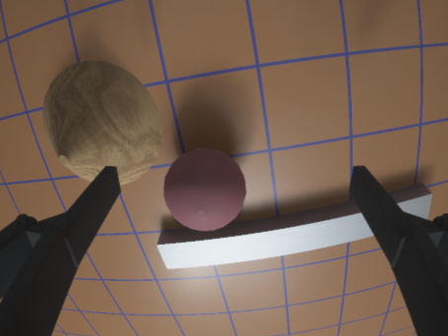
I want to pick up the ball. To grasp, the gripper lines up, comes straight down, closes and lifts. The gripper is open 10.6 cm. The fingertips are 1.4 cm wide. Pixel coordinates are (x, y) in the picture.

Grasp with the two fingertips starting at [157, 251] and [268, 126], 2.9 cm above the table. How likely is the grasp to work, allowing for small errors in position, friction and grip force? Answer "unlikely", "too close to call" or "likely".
too close to call
